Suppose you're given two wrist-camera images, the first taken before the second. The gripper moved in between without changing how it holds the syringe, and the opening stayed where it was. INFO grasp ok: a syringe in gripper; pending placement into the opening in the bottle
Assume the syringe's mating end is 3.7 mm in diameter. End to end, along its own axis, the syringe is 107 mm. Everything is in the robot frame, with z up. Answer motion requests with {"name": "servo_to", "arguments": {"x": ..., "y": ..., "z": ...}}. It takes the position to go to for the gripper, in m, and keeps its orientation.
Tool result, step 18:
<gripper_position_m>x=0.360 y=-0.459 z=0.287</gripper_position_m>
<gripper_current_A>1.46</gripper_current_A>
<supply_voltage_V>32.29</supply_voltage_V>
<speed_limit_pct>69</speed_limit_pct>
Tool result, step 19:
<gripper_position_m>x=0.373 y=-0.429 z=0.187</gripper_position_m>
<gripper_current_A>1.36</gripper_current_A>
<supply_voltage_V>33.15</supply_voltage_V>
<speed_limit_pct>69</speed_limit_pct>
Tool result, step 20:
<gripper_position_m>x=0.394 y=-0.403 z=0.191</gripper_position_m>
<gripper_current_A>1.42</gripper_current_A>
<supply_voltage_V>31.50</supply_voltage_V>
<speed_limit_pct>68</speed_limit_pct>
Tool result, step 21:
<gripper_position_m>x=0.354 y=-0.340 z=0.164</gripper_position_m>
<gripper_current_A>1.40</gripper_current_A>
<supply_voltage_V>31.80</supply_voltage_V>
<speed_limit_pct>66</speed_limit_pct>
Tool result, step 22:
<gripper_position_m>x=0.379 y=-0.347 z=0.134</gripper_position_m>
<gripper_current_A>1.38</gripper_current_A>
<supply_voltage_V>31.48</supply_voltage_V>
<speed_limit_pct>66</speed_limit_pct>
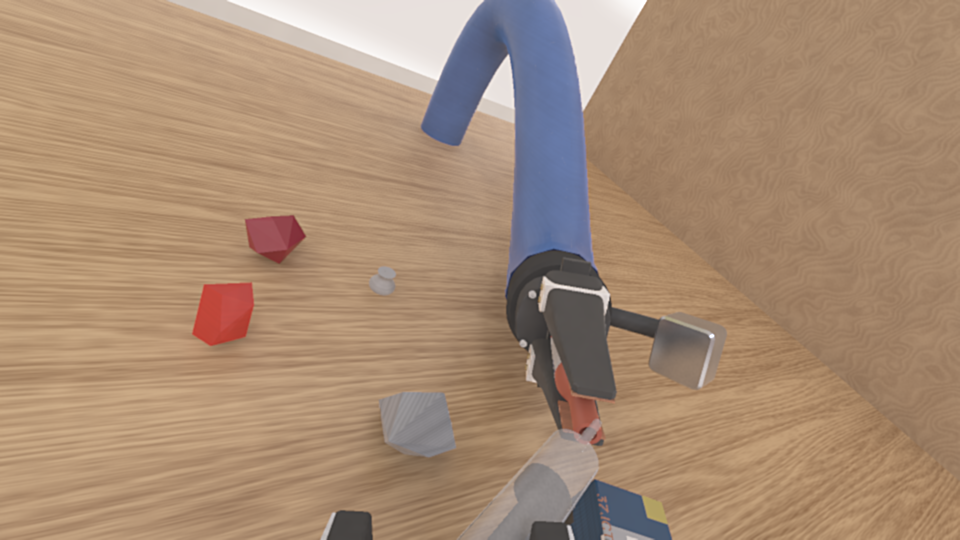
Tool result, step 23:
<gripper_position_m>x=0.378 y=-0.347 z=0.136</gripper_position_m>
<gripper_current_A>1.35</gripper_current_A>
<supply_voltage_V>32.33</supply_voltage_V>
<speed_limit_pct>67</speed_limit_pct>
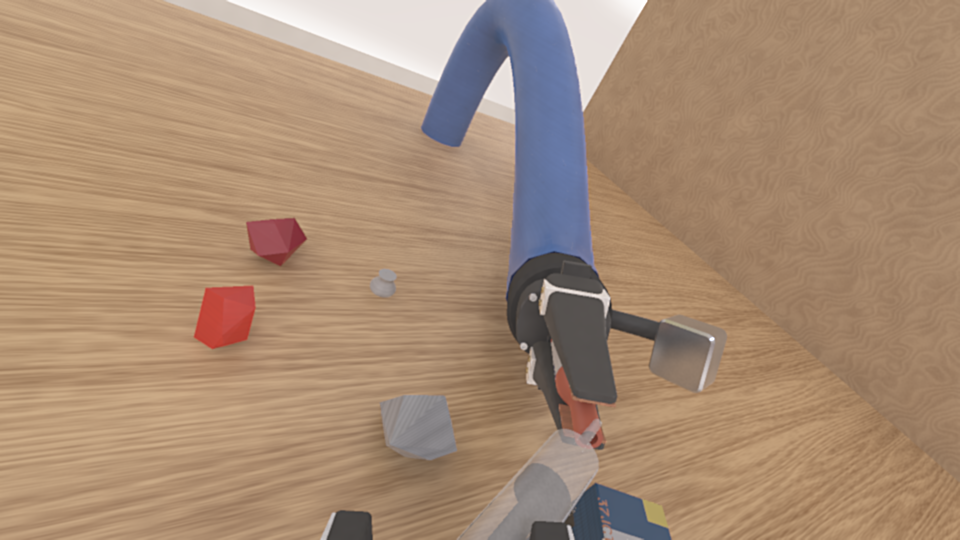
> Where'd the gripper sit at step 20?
x=0.394 y=-0.403 z=0.191
